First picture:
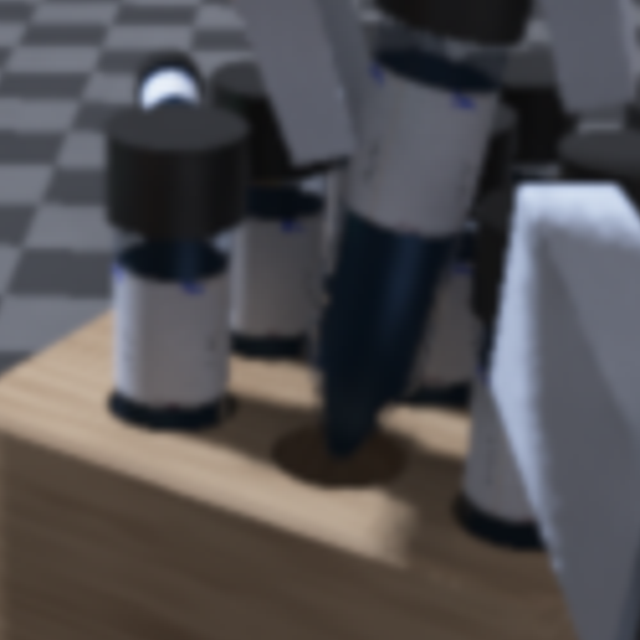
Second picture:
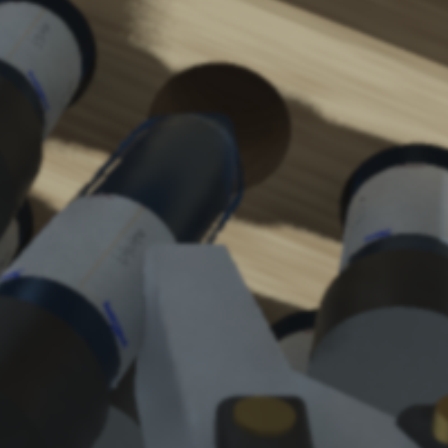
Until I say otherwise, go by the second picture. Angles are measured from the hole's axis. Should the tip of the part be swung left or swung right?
It should be swung left.
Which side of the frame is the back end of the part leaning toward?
Left
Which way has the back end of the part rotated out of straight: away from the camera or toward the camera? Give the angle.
Away from the camera, 4°
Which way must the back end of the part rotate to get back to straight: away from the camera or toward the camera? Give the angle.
Toward the camera, 4°
